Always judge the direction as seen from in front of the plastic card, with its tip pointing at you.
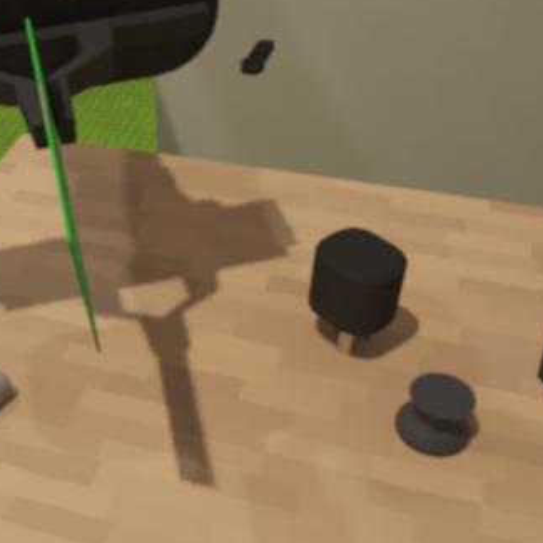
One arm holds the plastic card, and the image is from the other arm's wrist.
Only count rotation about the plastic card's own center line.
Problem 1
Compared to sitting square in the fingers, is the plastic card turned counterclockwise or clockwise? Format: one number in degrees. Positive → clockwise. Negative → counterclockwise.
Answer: -6.3
